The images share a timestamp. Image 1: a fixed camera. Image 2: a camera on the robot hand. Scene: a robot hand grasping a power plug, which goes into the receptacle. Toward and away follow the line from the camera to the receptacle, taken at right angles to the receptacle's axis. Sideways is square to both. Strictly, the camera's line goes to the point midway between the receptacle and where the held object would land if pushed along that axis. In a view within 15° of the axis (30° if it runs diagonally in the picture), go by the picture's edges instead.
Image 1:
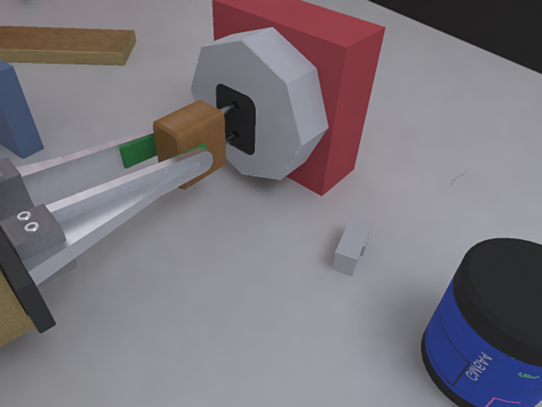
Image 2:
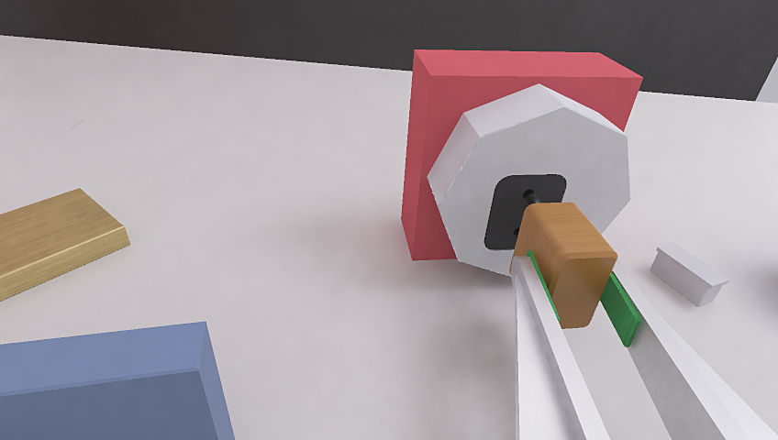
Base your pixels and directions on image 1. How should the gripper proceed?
It's lined up and straight, so guide it straight in.
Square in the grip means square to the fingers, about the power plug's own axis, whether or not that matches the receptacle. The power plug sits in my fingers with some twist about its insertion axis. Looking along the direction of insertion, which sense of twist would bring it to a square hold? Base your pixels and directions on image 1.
Counterclockwise
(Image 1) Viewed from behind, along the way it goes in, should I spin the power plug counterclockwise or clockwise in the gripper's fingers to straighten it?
counterclockwise
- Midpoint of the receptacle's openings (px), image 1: (235, 120)
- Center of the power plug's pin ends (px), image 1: (233, 122)
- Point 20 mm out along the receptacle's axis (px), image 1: (209, 134)
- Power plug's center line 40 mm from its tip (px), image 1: (178, 152)
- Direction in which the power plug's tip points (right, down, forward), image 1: [0.65, -0.50, 0.58]
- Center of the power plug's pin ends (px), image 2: (526, 217)
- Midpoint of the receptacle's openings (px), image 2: (524, 214)
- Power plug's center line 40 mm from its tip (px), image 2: (568, 282)
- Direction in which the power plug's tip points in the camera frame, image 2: [-0.13, -0.57, 0.81]
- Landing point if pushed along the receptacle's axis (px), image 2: (524, 214)
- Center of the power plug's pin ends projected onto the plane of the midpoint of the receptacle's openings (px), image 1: (235, 120)
